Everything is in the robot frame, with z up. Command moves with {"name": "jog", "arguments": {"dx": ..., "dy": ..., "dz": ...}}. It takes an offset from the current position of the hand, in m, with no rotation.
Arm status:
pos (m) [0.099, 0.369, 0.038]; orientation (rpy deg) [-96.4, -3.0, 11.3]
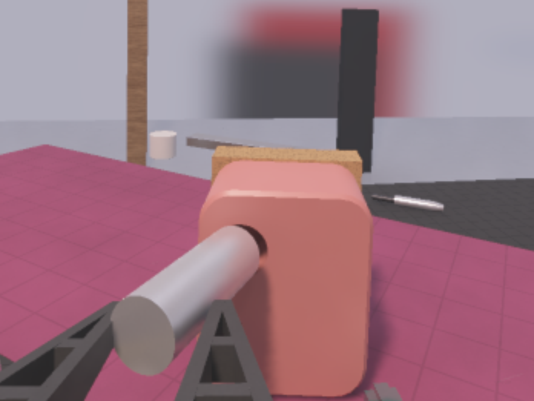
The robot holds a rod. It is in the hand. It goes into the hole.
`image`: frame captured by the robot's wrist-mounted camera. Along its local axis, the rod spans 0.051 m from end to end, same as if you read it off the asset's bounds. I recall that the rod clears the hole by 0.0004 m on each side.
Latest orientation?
[-96.4, -3.0, 11.3]

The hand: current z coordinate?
0.038 m
